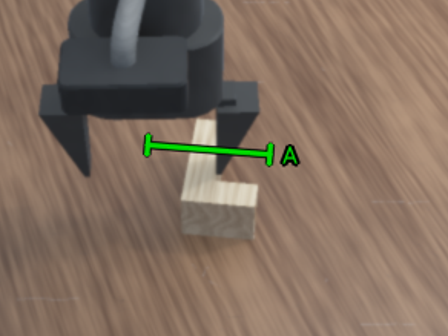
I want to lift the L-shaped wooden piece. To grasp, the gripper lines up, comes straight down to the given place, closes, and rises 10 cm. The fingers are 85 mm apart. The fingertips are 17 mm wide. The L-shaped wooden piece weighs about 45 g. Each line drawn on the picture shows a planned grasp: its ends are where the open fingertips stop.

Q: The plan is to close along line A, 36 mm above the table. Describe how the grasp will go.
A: The fingers miss it, and close on air.
